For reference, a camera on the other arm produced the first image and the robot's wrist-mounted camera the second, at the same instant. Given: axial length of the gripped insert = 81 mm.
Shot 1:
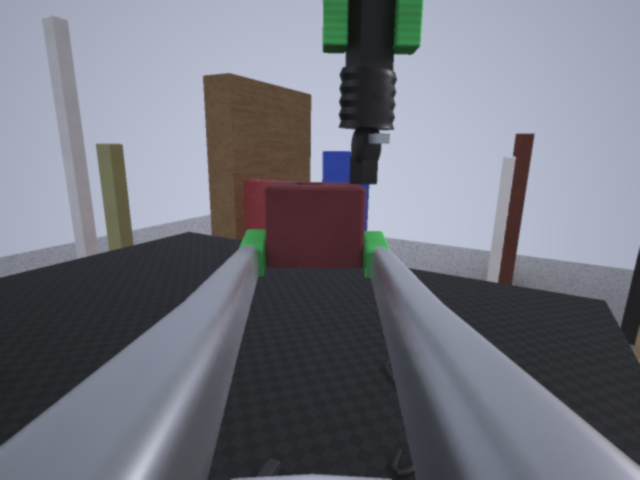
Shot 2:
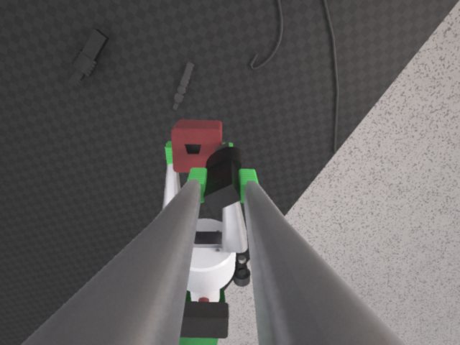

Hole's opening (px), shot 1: [309, 183]
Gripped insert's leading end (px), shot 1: [364, 183]
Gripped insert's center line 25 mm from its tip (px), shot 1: [367, 124]
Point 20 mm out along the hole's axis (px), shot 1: [309, 136]
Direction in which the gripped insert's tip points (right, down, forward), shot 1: [-0.01, 0.98, 0.21]
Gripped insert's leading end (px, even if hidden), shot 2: [223, 148]
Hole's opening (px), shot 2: [193, 149]
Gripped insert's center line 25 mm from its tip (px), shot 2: [223, 159]
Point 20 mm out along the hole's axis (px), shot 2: [189, 157]
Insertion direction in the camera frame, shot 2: [-0.01, -0.40, 0.92]
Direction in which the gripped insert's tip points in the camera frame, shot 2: [-0.01, -0.41, 0.91]
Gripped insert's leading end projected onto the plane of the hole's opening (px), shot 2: [223, 148]
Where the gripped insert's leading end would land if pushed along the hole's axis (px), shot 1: [364, 184]
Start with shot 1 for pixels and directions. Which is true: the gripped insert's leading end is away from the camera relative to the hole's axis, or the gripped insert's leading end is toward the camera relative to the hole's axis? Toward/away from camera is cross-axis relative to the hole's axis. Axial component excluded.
Away
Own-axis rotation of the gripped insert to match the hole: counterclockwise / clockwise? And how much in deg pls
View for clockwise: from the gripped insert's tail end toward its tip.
29° clockwise
